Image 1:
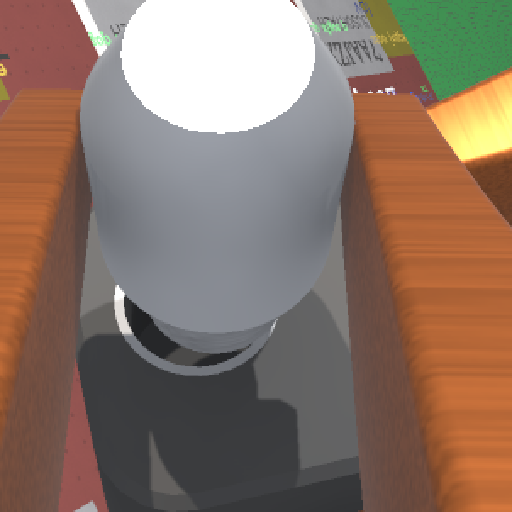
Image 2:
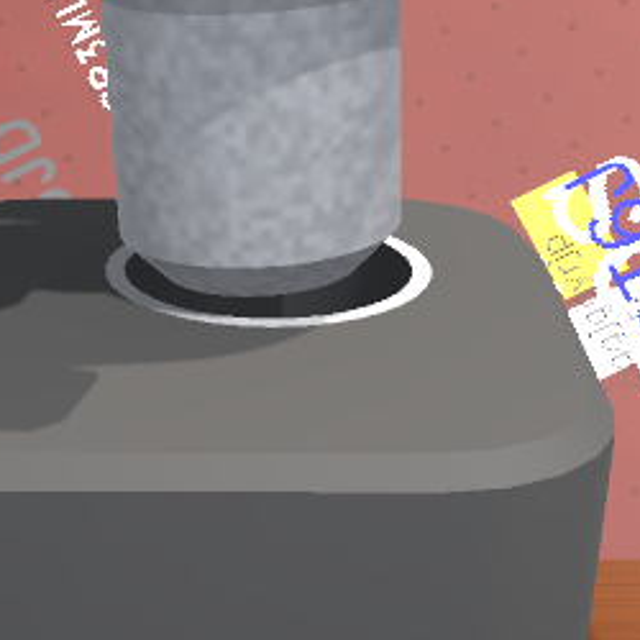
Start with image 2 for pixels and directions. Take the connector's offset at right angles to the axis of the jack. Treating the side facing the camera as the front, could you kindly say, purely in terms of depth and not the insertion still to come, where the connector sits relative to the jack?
In front of it

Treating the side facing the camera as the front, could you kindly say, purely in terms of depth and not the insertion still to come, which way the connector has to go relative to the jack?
Toward the back

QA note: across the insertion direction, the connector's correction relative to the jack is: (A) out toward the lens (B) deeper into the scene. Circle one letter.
B

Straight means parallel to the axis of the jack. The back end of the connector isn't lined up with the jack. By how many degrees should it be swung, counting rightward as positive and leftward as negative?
+3°

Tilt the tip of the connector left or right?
Left

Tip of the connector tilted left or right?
Right
